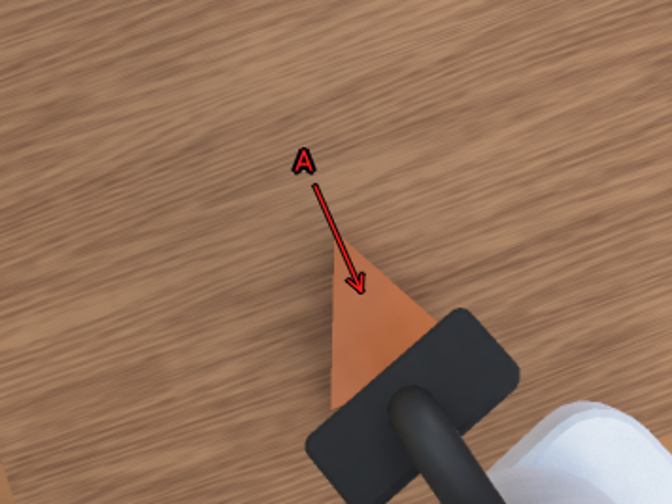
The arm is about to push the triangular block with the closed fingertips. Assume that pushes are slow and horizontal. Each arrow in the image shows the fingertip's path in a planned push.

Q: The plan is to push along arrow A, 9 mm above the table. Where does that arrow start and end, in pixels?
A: From (315, 185) to (361, 291)

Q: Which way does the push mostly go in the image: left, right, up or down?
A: down

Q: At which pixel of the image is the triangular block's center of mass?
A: (377, 329)

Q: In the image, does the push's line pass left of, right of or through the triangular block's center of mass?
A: Through it

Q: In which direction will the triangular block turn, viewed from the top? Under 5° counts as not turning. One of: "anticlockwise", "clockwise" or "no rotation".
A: no rotation
